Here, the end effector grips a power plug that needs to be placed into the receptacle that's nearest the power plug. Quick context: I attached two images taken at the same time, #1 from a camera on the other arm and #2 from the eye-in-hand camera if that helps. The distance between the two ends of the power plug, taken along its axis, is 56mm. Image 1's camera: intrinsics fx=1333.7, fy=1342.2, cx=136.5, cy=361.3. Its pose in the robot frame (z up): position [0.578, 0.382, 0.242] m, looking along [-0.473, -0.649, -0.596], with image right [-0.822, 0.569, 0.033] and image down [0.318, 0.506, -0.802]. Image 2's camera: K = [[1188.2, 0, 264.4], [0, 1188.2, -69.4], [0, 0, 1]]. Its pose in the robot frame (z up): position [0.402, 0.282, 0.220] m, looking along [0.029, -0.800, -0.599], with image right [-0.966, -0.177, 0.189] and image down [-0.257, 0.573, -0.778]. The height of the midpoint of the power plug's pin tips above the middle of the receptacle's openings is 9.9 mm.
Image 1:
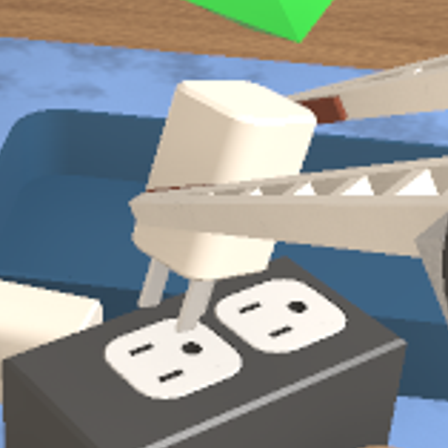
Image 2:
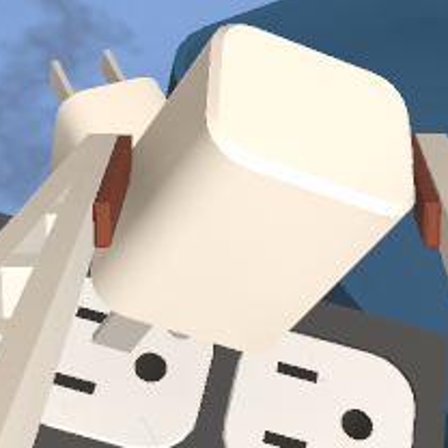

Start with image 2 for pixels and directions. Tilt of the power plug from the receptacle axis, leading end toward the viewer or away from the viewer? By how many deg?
1 deg away

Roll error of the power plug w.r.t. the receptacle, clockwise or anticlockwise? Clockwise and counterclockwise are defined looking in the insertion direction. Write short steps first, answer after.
Across its leading end, its midline runs from (97, 302) to (191, 330)
Matched to the receptacle, that would run from (99, 294) to (189, 338)
So it's rolled about 10° anticlockwise
Answer: Anticlockwise

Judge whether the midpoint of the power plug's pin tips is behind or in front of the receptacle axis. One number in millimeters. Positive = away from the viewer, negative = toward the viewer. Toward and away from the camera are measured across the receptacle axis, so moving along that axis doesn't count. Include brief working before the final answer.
Image 2: leading end at (144, 316), receptacle at (115, 357)
Image 1: leading end at (179, 315), receptacle at (172, 355)
Let g be the gap along the axis, d the offset away from image 2's camera, and s the offset to the right in image 2
s ≈ 3.2 mm
In image 2 it looks 6.7 mm out along the axis: 0.54 g + 0.84 d - 0.01 s = 6.7
In image 1 it looks 10.0 mm out along the axis: 0.81 g + 0.43 d + 0.4 s = 10.0
Solving: g = 9.9 mm, d = 1.7 mm
Answer: 1.7

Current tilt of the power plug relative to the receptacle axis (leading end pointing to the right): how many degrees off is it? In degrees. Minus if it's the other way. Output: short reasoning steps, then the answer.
Leading end at (144, 316)
50 mm back along its center line: (295, 137)
If it were straight, that would be at (192, 99)
The difference has a component of 109.1 px to the right
At about 7.42 px/mm, that's 109.1 / 7.42 = 14.7 mm
Its tail end leans asin(14.7 / 50) = 17° that way, so its leading end points to the left
Answer: -17

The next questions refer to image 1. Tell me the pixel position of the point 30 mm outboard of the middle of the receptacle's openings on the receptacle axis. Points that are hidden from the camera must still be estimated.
(178, 252)

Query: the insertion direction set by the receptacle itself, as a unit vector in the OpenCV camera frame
[-0.03, 0.80, 0.60]

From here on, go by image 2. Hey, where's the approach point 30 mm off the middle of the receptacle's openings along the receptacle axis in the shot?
(139, 243)

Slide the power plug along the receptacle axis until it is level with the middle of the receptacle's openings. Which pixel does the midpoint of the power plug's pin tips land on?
(136, 352)

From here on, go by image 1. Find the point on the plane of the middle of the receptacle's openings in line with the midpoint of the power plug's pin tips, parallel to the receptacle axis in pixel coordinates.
(177, 348)

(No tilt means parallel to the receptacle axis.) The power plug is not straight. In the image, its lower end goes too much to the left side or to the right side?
left
